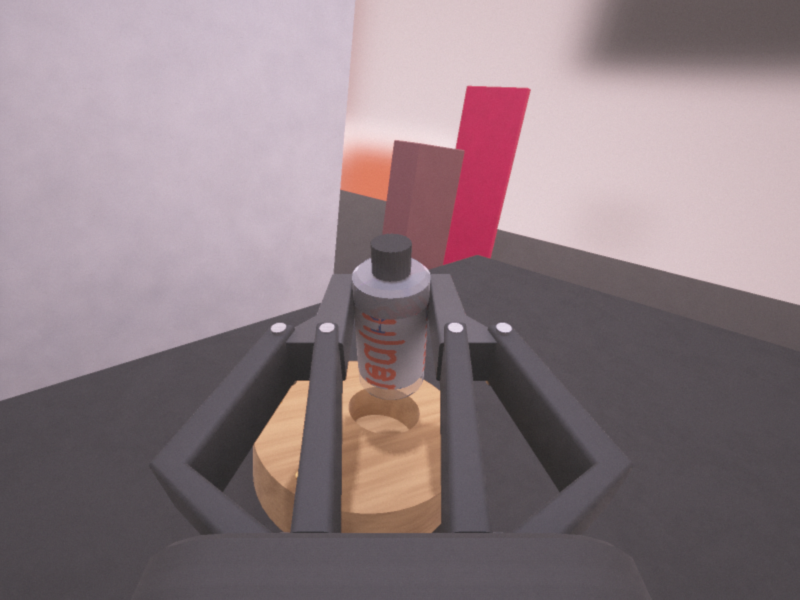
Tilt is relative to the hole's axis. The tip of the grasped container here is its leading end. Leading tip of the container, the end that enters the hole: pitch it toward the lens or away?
Toward the lens

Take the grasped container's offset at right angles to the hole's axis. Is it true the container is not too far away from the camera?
Yes

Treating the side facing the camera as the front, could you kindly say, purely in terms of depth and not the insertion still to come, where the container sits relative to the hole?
In front of it

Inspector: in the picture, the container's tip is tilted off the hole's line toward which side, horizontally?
Right

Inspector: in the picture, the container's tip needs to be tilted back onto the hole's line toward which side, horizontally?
Left
